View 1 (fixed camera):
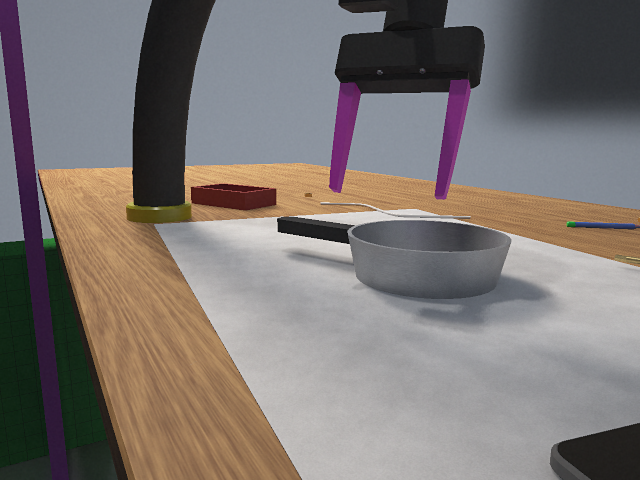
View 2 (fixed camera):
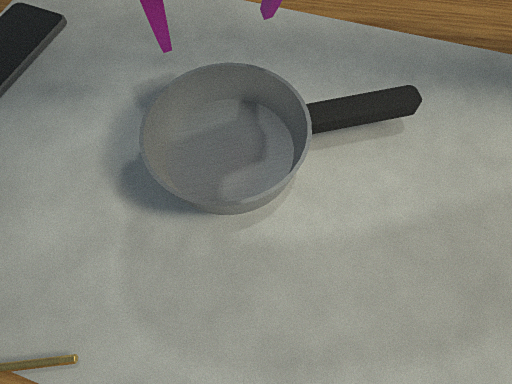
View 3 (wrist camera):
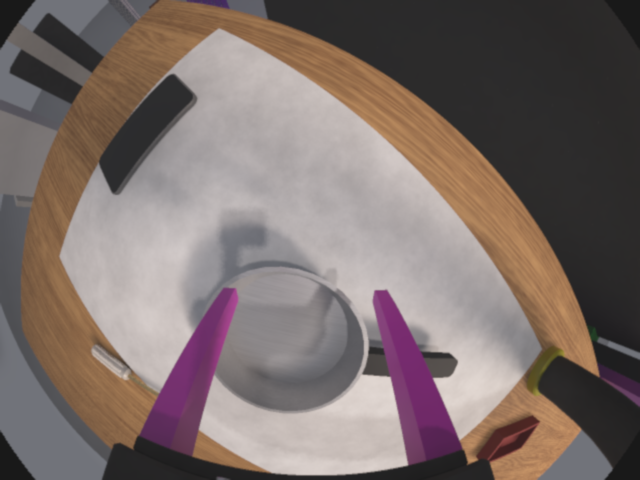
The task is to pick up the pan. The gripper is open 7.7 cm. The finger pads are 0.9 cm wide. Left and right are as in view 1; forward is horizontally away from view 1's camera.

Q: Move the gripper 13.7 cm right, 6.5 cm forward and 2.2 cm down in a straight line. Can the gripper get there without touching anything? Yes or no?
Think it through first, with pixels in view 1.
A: Path of the gripper's tip: [385, 194] to [526, 211]
Height above the table: 7.9 cm to 5.7 cm
Nothing is in the way.
Answer: Yes
